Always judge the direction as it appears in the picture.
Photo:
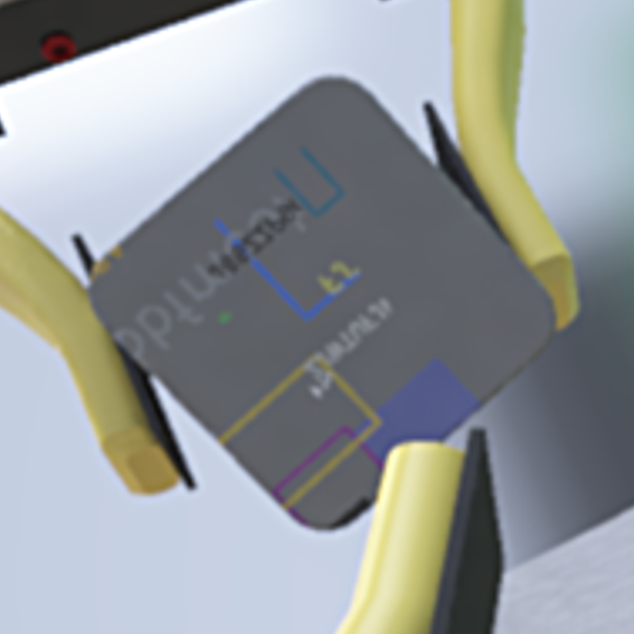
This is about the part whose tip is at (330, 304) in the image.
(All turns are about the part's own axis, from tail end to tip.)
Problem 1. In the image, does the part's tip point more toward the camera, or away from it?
toward
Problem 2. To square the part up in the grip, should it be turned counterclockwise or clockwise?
clockwise
